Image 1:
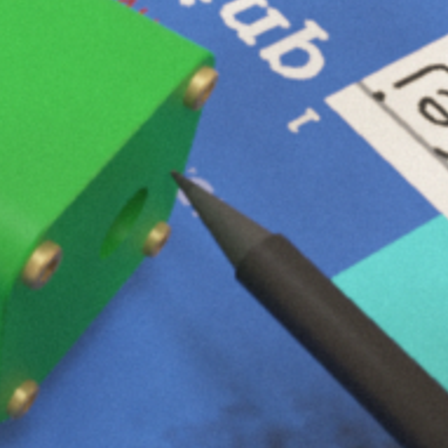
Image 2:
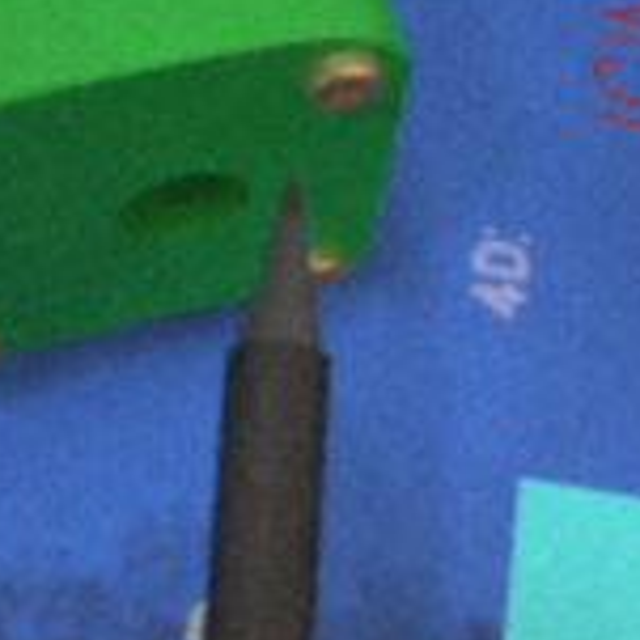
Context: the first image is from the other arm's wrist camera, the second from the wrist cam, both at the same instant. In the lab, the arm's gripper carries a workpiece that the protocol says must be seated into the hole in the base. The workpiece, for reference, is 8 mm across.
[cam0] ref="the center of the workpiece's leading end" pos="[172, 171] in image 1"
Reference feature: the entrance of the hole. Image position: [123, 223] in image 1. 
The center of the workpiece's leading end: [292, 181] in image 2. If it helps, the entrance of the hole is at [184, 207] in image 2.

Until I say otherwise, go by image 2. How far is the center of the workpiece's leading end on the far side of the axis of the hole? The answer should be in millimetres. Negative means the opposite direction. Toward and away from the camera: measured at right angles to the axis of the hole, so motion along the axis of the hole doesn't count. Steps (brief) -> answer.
Image 2: leading end at [292, 181], hole at [184, 207]
Image 1: leading end at [172, 171], hole at [123, 223]
Let g be the gap along the axis, d the offset away from image 2's camera, and s the offset to the right in image 2
s ≈ 8.8 mm
In image 2 it looks -0.1 mm out along the axis: 0.89 g + 0.46 d - 0.02 s = -0.1
In image 1 it looks -9.1 mm across the axis (down is positive): 0.44 d - 0.9 s = -9.1
Solving: g = 1.5 mm, d = -2.7 mm
=> -2.7
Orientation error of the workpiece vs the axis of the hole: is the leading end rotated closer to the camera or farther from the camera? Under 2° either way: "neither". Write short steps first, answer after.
If it were straight, the workpiece would be seen about 63° from end-on
It's seen about 59° from end-on
Its rear end leans 63 - 59 = 4° closer to the camera, so its leading end points farther from the camera
=> Farther
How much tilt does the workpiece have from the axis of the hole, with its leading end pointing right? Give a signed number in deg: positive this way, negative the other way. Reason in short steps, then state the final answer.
Leading end at [292, 181]
30 mm back along its center line: [265, 532]
If it were straight, that would be at [387, 528]
The difference has a component of 118.6 px left
At about 13.66 px/mm, that's 118.6 / 13.66 = 8.7 mm
Its rear end leans asin(8.7 / 30) = 17° that way, so its leading end points right
=> 17
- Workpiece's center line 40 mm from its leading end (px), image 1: [407, 402]
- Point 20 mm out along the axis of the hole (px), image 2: [240, 425]
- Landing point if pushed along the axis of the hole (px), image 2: [288, 166]
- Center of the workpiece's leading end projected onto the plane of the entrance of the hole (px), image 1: [163, 166]
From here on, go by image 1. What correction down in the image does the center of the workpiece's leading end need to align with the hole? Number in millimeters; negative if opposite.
9.0
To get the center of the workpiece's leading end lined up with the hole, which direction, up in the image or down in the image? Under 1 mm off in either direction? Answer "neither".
Down
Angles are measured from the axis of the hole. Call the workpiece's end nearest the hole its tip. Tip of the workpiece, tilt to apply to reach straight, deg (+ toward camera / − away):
12°
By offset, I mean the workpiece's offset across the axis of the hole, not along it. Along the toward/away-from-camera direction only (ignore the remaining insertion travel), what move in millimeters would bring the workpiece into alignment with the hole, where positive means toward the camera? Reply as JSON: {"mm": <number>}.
{"mm": 1.8}
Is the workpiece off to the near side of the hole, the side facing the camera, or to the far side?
far
